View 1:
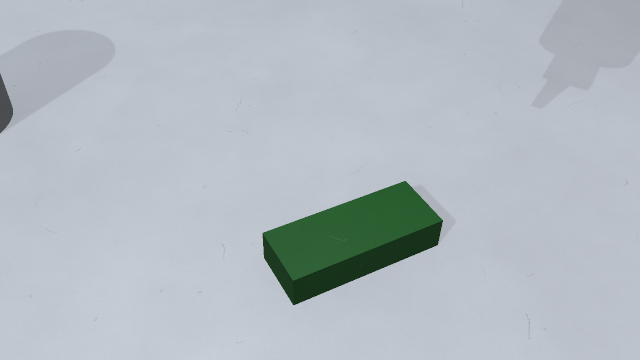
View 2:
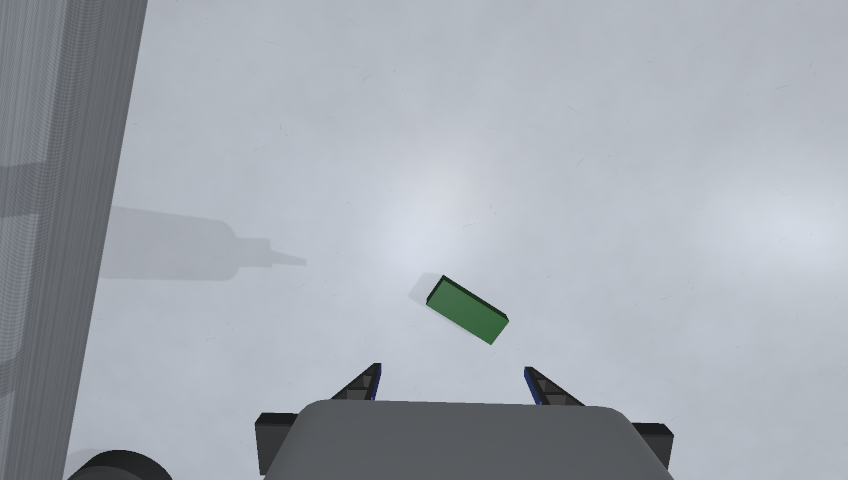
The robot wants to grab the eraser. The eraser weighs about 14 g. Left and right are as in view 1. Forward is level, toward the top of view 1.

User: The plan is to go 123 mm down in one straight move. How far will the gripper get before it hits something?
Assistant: About 114 mm
